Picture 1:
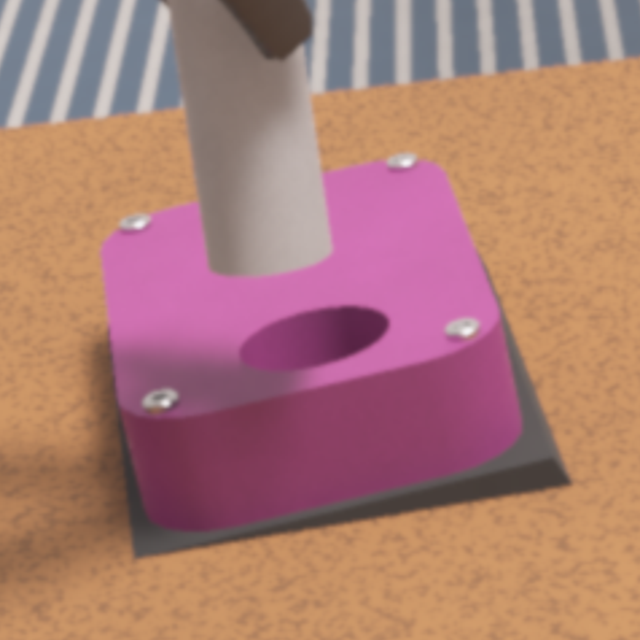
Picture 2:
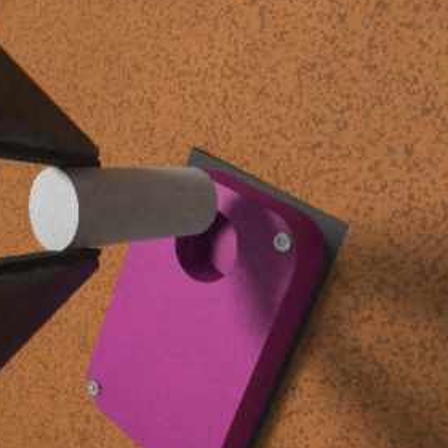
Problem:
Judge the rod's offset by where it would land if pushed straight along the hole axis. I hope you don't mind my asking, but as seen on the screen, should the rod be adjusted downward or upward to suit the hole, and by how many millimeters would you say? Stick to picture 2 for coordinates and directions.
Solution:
Downward, 11.0 mm

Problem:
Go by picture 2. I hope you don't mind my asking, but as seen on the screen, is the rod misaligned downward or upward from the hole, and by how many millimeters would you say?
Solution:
Upward, 11.0 mm

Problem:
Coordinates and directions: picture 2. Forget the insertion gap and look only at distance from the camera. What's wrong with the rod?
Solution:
Too close to the camera.

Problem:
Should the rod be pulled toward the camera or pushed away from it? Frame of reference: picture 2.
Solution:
pushed

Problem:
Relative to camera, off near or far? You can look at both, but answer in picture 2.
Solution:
Near

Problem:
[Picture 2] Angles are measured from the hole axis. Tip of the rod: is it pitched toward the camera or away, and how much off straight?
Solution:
Toward, 6°

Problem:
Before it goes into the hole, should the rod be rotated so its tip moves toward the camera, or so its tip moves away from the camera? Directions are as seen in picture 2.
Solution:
It should be rotated so its tip moves away from the camera.

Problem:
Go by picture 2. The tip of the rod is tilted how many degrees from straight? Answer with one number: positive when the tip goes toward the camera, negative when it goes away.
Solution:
+6°

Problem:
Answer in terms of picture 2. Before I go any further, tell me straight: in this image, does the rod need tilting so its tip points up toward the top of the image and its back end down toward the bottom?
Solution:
No

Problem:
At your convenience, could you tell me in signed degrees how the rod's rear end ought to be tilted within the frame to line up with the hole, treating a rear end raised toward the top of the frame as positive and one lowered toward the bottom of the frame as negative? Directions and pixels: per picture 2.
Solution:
+3°
